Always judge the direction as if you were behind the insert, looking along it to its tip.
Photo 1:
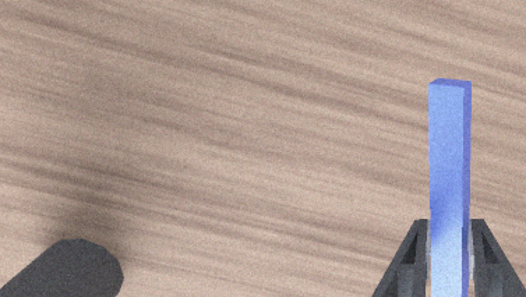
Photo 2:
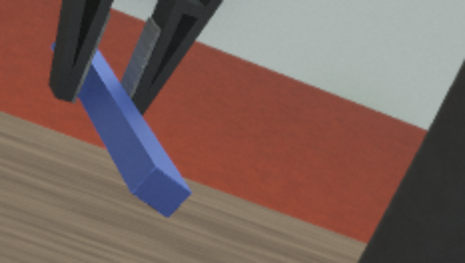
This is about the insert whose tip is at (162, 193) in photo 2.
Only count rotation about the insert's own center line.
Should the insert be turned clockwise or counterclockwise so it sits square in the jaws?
Clockwise

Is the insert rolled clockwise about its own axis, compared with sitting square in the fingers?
No
